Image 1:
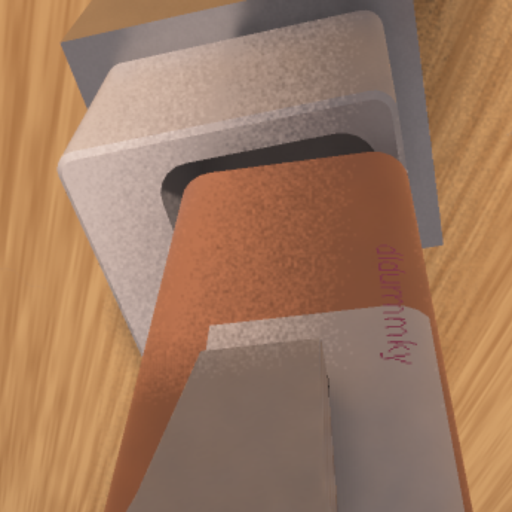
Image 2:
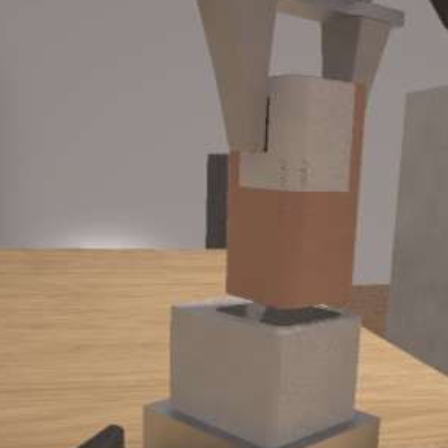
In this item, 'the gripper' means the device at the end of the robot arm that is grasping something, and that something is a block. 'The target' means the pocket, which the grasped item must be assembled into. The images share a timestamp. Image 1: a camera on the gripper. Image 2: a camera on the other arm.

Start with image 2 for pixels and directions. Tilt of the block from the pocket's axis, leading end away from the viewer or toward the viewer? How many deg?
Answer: 0.8 degrees away
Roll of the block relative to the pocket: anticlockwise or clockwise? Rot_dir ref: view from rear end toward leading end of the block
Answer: clockwise
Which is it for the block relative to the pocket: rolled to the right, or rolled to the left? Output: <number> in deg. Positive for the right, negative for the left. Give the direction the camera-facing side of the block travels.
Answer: -4.0
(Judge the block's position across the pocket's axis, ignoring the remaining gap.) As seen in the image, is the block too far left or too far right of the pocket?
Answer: Too far right
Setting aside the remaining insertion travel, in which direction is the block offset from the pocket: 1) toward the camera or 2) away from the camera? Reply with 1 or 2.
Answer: 1
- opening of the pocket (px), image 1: (285, 244)
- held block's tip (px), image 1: (305, 259)
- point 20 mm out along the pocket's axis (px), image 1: (281, 303)
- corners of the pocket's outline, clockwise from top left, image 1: (150, 170), (372, 126), (403, 310), (214, 341)
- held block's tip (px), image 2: (288, 295)
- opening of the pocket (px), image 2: (278, 311)
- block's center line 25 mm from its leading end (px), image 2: (291, 236)
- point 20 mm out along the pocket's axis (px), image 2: (280, 265)
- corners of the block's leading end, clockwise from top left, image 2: (219, 292), (289, 283), (357, 299), (286, 310)
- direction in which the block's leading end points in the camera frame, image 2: [-0.04, 0.97, 0.25]
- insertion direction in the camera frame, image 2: [-0.04, 0.97, 0.24]
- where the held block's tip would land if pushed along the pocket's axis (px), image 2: (287, 313)
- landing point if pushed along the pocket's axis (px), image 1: (306, 238)
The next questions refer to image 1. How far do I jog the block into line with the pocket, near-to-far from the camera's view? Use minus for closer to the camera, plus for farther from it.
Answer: +1.7 mm
